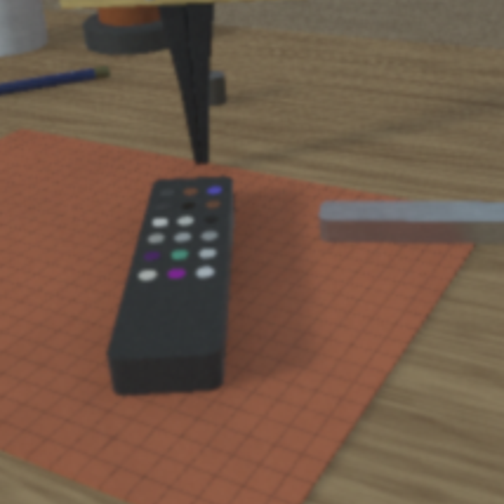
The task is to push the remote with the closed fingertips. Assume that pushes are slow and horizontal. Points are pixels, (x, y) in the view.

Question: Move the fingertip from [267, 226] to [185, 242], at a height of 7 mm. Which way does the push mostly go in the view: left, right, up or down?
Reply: left

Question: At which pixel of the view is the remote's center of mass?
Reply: [182, 266]

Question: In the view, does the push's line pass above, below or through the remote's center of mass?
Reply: Above it

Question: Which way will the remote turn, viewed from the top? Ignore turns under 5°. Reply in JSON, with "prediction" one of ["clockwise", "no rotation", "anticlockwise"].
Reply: {"prediction": "anticlockwise"}
